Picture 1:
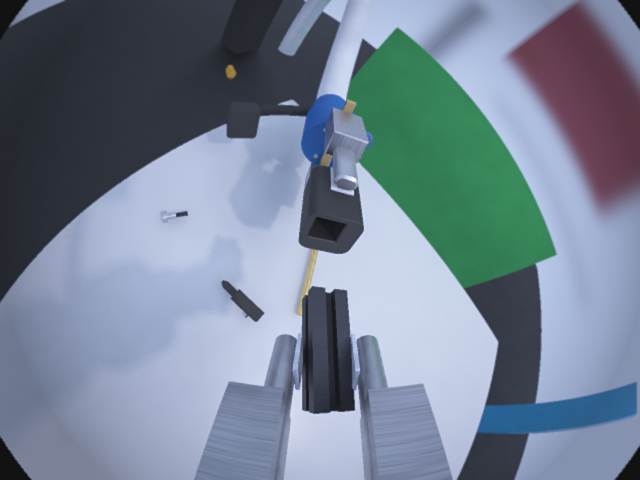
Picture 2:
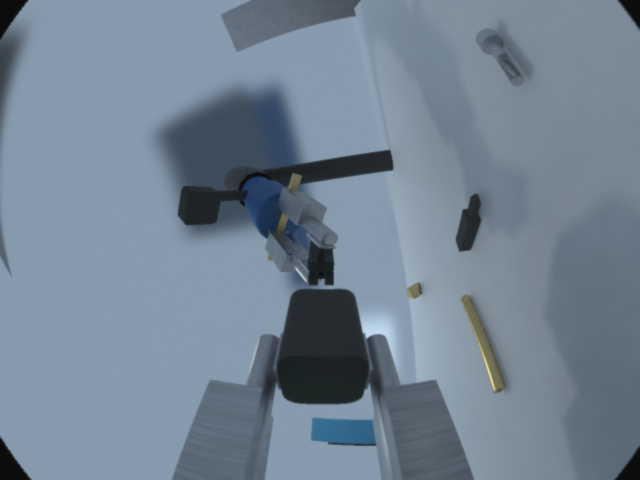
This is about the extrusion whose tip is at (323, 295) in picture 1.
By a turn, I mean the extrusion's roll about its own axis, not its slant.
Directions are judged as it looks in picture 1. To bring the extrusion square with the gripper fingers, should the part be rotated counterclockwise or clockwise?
counterclockwise
